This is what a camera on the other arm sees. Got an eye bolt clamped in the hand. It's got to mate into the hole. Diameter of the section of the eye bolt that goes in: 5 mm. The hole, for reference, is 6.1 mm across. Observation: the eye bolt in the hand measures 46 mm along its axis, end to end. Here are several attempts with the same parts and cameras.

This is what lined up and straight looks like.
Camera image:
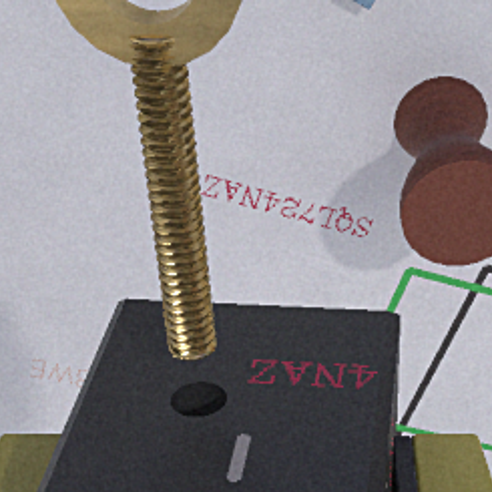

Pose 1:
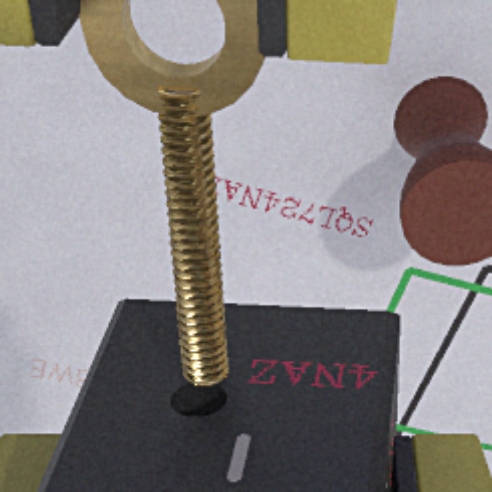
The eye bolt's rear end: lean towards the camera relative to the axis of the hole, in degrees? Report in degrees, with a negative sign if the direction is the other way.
0

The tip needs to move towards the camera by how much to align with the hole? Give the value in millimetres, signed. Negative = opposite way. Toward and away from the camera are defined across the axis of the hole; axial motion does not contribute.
3.1
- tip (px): (205, 374)
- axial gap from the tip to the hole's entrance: 0.9 mm

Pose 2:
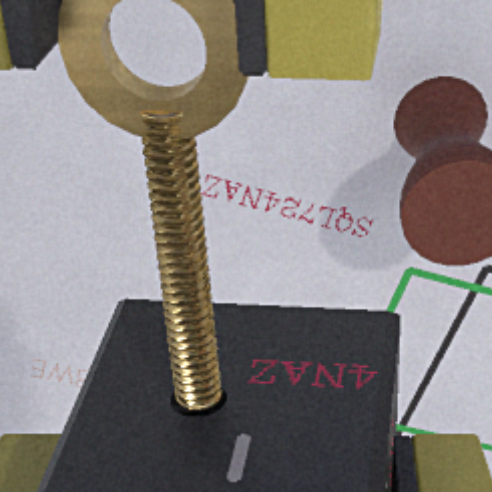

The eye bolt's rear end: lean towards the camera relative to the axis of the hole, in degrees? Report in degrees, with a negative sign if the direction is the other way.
0

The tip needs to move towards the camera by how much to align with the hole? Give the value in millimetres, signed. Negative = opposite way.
0.2
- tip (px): (198, 397)
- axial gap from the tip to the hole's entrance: 0.2 mm

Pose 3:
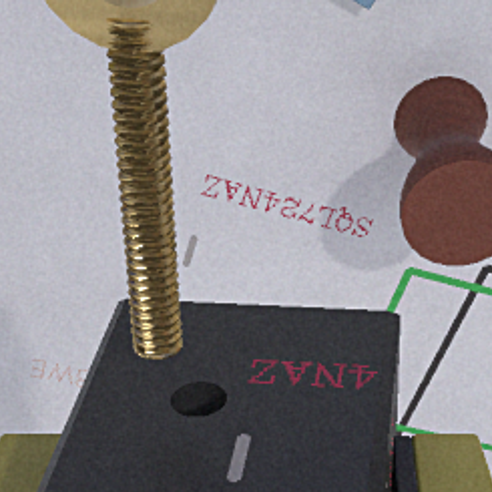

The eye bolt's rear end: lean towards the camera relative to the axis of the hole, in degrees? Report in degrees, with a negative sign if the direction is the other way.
-2

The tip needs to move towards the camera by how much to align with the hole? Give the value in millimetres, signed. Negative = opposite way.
-1.2
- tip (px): (158, 347)
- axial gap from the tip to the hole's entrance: 8.1 mm

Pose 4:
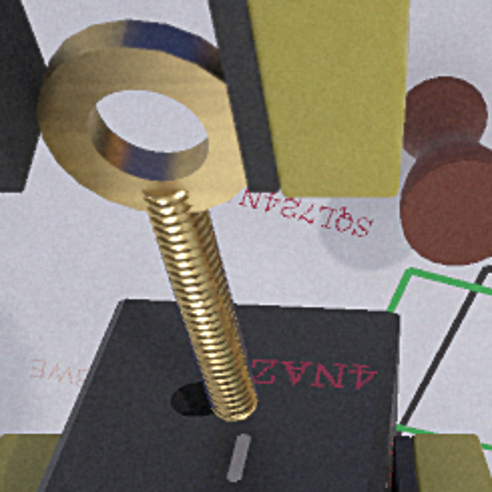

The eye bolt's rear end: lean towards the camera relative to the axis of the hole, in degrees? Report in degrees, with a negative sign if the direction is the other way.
18

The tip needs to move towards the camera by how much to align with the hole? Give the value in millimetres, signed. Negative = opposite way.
-4.3
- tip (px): (235, 402)
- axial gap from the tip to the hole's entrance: 2.5 mm

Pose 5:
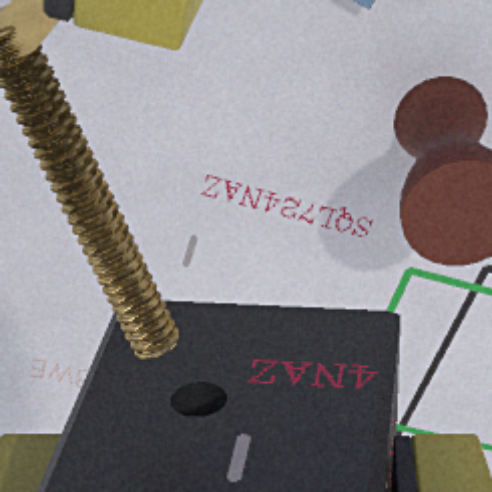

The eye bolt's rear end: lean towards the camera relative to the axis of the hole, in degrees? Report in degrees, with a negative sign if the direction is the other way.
-6

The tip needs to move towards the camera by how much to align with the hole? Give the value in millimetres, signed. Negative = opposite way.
-2.3
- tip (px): (158, 345)
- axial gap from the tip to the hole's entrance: 9.1 mm

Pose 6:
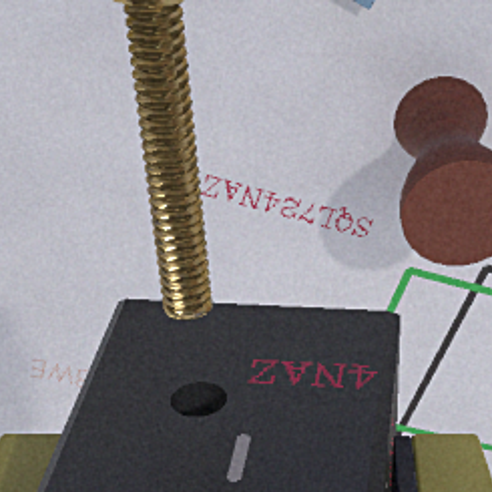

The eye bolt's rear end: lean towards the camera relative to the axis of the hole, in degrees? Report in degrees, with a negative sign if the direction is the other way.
0

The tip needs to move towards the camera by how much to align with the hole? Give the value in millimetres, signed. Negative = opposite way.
0.1
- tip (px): (188, 307)
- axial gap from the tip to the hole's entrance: 11.6 mm

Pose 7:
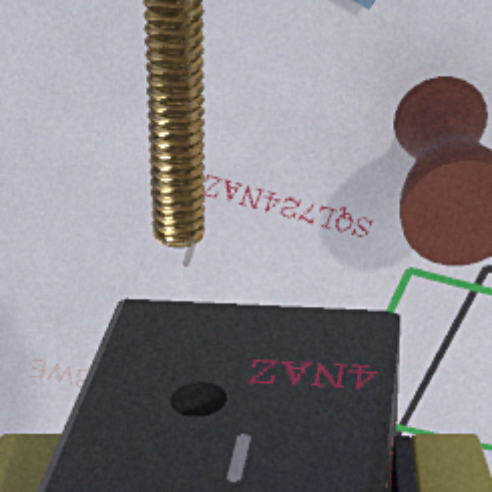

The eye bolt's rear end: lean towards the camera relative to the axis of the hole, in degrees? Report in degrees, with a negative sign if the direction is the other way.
2

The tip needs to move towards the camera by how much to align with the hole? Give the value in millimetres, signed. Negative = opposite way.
-0.2
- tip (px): (178, 234)
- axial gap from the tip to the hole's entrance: 19.9 mm
